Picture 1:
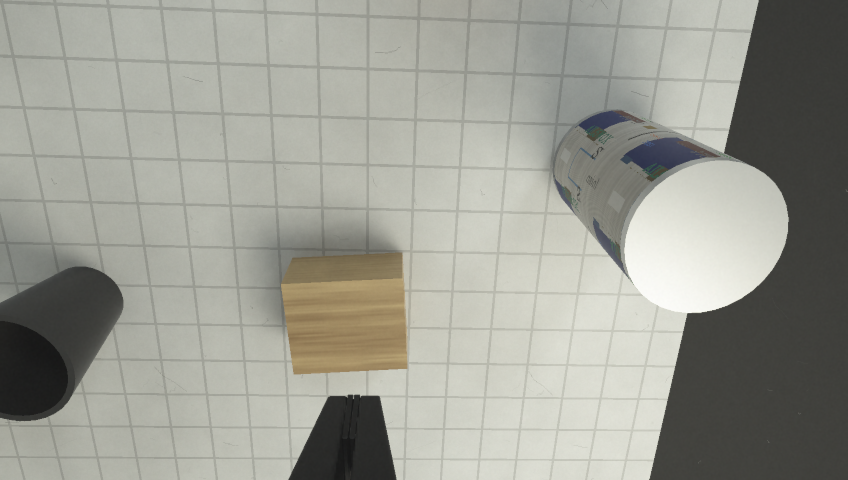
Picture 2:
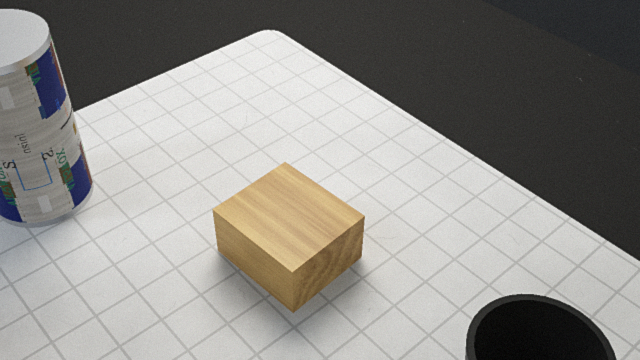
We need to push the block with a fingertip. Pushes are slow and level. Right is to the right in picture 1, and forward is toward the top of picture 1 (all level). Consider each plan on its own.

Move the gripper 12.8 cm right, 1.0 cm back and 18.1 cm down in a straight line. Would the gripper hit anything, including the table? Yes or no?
Yes

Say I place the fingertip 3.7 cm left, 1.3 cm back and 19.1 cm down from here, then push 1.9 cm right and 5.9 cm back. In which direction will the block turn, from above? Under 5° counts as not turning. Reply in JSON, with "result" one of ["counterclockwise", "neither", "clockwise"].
{"result": "neither"}

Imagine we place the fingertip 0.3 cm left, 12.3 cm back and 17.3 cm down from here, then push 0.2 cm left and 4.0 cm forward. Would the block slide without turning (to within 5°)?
No.
